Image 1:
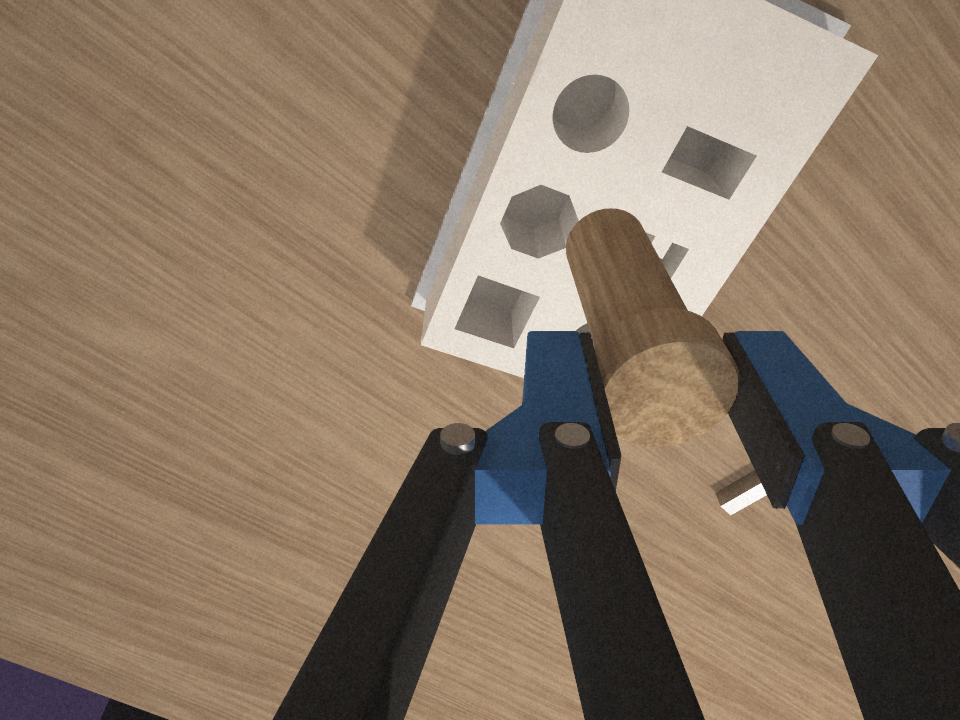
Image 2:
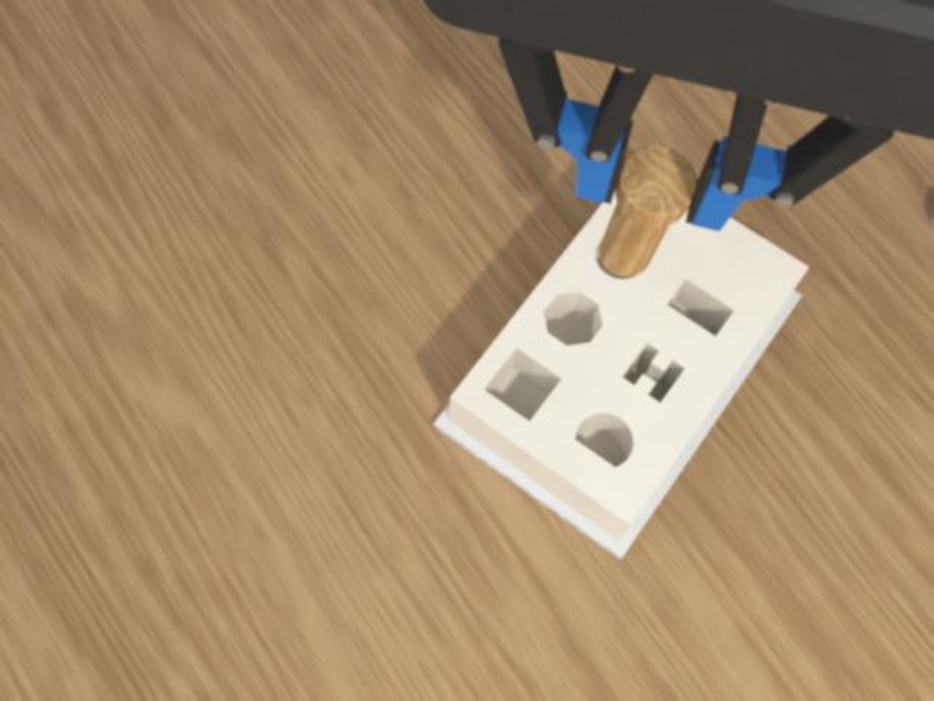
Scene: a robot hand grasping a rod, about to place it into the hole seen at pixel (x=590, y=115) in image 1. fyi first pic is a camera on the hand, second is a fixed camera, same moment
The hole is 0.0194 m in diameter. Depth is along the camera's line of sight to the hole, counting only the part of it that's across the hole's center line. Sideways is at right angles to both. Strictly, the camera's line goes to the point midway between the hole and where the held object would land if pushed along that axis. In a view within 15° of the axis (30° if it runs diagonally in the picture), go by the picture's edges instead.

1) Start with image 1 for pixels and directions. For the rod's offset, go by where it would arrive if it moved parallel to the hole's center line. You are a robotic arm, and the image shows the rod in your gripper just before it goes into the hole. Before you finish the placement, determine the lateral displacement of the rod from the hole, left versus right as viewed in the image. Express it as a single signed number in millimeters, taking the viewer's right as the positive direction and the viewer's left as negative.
-8.5 mm
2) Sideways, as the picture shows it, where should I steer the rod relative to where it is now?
Further right
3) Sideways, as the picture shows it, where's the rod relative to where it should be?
Too far left
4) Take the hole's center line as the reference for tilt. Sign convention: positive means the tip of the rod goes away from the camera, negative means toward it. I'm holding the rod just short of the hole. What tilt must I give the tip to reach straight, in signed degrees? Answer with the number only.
3
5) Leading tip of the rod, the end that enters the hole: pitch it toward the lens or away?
Away
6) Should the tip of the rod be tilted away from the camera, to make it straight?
Yes
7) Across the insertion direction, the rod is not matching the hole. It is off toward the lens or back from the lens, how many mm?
Back from the lens, 15.9 mm.
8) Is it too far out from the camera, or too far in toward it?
Too far out from the camera, 15.9 mm.
